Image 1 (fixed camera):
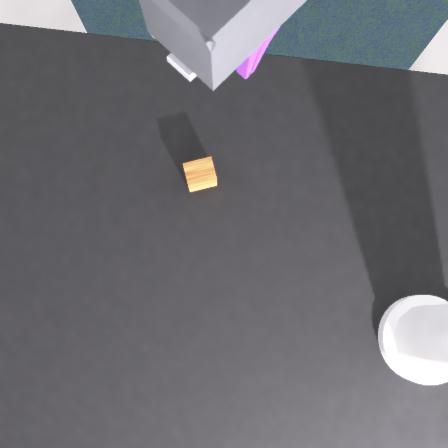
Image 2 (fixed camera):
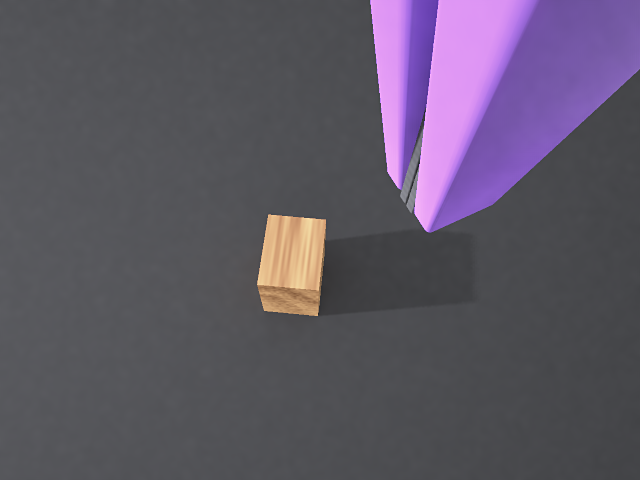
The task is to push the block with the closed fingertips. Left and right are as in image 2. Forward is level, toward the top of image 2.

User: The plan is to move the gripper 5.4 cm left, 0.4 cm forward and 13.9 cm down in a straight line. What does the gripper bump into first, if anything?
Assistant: Nothing
